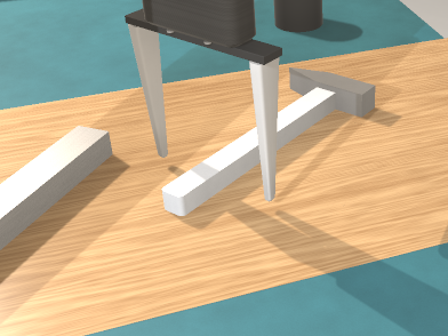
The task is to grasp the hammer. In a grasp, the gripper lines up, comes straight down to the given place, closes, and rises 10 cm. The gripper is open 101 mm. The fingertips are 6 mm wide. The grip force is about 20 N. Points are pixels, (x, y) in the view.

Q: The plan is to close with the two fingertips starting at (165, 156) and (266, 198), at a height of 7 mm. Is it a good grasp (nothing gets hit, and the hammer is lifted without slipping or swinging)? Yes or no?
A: No
